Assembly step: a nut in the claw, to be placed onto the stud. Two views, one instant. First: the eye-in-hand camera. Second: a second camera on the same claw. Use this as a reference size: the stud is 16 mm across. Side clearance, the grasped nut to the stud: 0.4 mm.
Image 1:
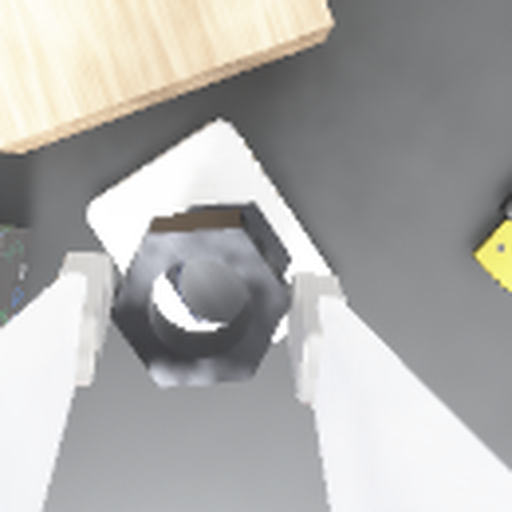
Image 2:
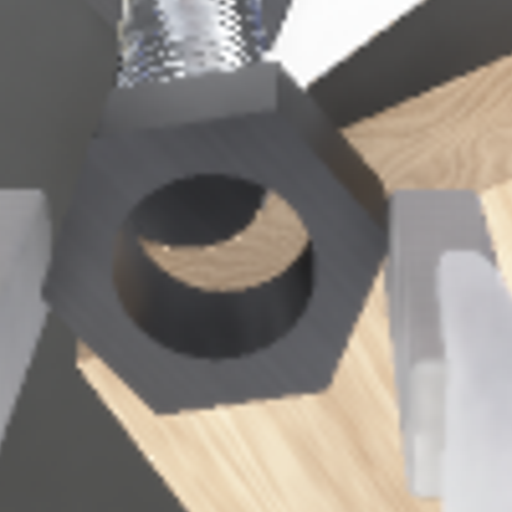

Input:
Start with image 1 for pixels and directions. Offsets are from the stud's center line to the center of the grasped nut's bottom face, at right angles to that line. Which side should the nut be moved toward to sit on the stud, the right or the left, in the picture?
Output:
right
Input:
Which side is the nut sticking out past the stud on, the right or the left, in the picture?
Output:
left
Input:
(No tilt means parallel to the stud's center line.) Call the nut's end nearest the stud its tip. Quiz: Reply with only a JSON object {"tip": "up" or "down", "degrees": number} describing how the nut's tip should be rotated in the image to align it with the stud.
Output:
{"tip": "down", "degrees": 11.8}
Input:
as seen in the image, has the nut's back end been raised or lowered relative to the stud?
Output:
it's been lowered.
